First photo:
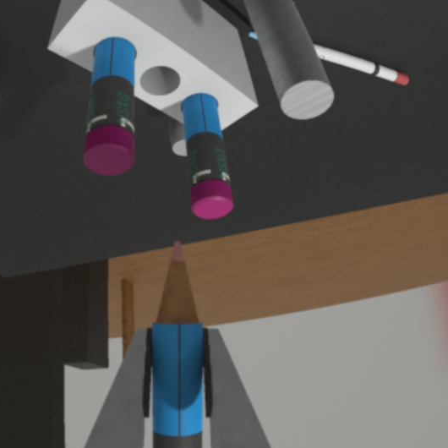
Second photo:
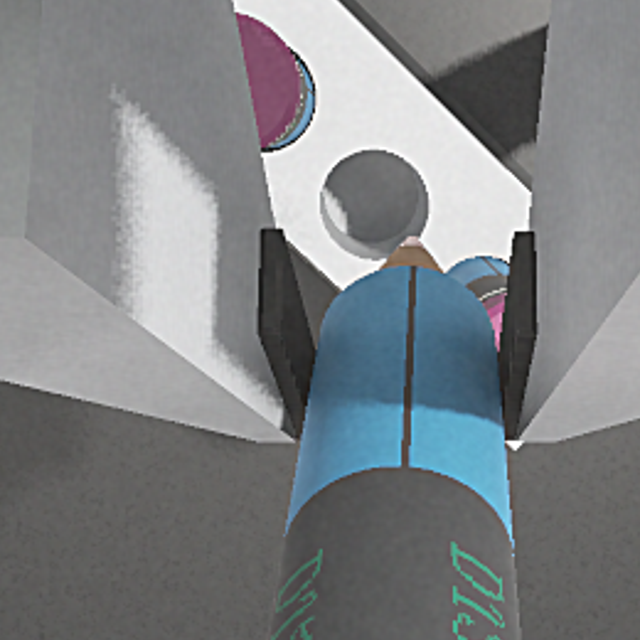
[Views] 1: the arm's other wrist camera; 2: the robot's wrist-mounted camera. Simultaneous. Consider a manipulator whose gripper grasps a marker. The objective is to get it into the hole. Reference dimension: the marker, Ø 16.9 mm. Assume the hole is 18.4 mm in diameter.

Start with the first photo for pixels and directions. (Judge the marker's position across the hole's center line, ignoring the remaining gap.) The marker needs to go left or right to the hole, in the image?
Left
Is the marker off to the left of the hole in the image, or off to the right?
It's off to the right.
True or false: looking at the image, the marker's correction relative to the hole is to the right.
False
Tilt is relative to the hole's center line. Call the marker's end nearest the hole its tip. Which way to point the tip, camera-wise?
Away from the camera.
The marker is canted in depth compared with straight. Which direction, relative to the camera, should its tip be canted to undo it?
Away from the camera
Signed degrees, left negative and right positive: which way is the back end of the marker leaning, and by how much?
-3.6°
